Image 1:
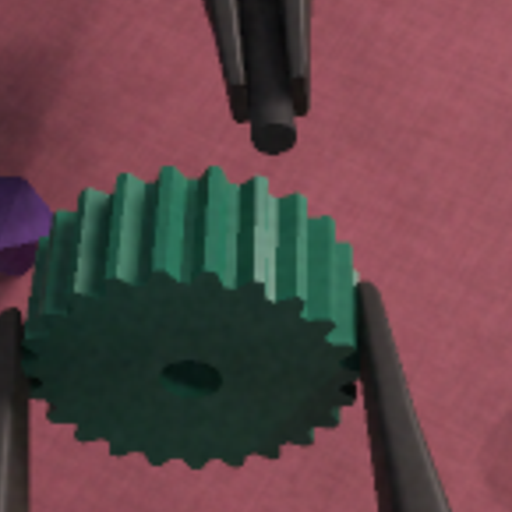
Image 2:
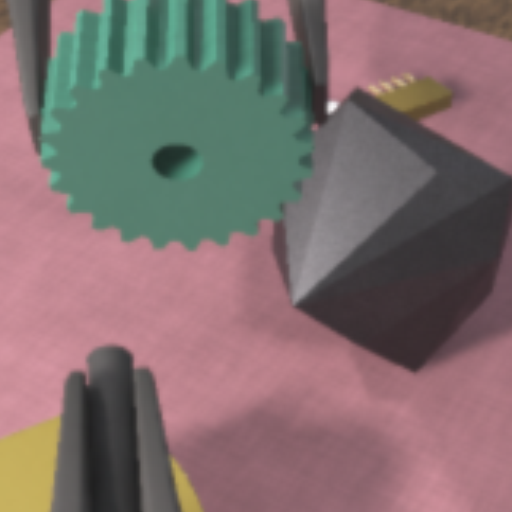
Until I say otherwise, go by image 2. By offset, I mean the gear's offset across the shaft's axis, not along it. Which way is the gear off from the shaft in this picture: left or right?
right

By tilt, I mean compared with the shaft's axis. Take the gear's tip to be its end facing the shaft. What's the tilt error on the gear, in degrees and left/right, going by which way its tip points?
5° left

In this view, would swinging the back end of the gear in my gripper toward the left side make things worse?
No

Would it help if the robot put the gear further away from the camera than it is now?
Yes

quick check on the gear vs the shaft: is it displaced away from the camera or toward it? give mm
toward the camera, 7 mm

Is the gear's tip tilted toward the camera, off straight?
No.

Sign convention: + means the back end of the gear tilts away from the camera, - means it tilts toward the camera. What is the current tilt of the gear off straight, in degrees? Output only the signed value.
-3

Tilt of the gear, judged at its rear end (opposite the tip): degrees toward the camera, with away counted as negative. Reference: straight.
3°
